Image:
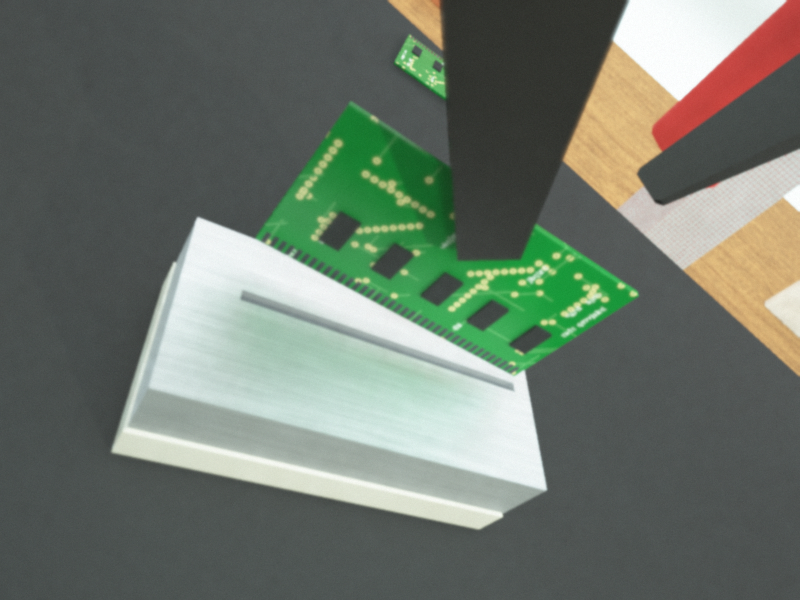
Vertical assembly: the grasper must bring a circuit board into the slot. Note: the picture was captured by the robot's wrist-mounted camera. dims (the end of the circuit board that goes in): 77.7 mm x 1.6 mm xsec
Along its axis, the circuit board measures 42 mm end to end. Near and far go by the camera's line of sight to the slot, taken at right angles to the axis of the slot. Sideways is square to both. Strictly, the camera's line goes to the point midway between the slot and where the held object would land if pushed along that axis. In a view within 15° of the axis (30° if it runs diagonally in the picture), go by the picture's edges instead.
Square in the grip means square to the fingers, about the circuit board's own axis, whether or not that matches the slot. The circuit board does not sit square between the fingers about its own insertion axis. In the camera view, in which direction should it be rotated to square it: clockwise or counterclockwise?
Counterclockwise

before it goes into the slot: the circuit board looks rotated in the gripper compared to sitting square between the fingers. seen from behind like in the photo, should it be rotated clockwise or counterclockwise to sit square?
counterclockwise

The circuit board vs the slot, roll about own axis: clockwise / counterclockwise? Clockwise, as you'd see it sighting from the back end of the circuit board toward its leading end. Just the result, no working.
clockwise

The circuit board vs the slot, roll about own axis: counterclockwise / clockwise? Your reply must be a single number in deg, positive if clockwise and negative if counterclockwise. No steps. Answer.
7

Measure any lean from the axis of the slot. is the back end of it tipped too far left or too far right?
right

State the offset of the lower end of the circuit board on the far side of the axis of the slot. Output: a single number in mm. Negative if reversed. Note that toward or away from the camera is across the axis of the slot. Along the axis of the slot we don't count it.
3.6

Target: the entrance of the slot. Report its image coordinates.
(392, 346)

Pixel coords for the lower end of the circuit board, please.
(396, 312)

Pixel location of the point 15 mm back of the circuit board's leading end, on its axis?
(432, 279)

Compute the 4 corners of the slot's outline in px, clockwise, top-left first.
(243, 289), (512, 382), (514, 391), (241, 300)

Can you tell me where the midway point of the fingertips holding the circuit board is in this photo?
(485, 243)

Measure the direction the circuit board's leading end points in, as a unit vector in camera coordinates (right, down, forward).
[-0.56, 0.52, 0.64]

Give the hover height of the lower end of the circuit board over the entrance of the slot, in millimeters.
5.9

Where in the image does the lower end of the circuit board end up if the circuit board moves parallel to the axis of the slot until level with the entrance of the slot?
(384, 325)

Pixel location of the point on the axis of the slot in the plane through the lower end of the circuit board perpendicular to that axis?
(404, 333)

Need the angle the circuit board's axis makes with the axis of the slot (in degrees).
3

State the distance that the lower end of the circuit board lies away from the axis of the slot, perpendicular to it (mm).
6.2
